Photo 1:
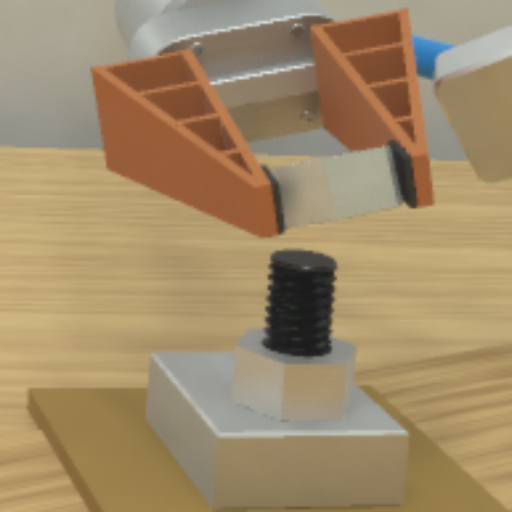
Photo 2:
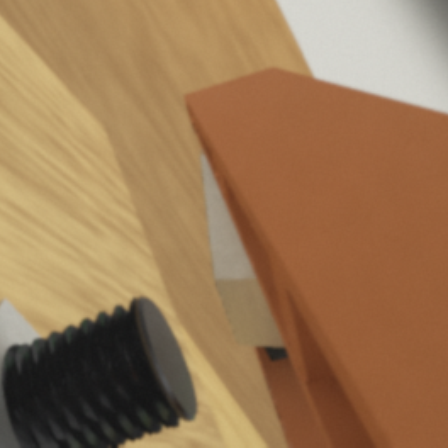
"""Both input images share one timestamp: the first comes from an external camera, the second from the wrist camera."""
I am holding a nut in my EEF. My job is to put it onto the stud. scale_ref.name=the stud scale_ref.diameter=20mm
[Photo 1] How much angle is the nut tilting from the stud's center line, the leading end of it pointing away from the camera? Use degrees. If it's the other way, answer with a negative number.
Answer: -11.7
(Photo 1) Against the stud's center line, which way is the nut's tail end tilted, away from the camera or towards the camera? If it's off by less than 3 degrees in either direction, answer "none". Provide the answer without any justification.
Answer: away
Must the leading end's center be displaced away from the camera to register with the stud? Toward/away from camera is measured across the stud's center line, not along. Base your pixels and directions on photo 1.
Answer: yes
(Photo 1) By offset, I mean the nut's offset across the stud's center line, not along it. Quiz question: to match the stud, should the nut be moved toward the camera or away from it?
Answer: Away from it
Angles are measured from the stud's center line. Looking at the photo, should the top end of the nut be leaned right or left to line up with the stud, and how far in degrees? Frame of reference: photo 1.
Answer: Right, 16.5°
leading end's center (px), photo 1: (344, 216)
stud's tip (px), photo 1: (303, 258)
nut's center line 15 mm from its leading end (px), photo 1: (332, 163)
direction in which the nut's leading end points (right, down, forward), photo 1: [0.19, 0.97, -0.14]
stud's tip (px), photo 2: (170, 353)
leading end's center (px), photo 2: (222, 227)
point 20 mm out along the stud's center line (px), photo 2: (287, 309)
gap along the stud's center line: 16.3 mm
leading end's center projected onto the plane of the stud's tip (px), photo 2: (138, 263)
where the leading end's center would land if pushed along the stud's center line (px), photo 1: (339, 272)
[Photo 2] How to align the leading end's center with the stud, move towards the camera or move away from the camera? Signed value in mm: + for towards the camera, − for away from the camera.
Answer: 5.4
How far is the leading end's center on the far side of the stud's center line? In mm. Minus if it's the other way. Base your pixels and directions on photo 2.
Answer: 5.4
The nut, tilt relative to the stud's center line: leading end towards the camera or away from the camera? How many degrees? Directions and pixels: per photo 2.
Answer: away, 2.0 degrees
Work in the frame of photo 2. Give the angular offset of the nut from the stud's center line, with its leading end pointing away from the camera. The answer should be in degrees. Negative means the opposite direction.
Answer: 2.0
